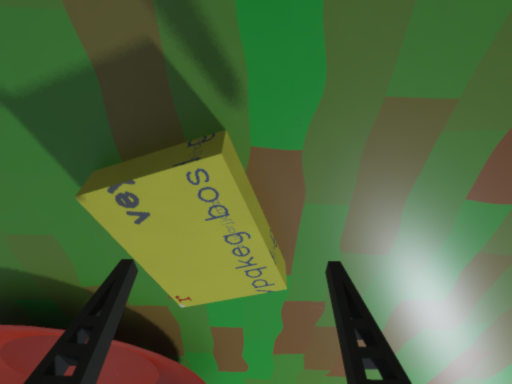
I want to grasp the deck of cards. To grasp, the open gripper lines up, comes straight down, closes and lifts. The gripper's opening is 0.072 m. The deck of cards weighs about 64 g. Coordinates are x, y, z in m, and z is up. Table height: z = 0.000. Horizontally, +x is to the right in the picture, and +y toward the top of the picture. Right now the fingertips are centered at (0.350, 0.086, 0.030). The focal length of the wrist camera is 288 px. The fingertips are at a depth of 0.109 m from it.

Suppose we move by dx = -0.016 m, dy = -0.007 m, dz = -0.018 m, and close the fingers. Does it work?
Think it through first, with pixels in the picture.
Open fingertips: (117, 241) and (280, 242)
Their height above the table: 0.012 m
Way in: clear.
The fingers overlap it by 0.004 m from their tips.
Width at the pads: 0.063 m
Once gripped, the pads press on it about 20° from head-on.
Weight: about 64 g
Center of mass: (199, 235), 0.001 m horizontally from the middle of where it's gripped
The pads can hold that.
Answer: Yes
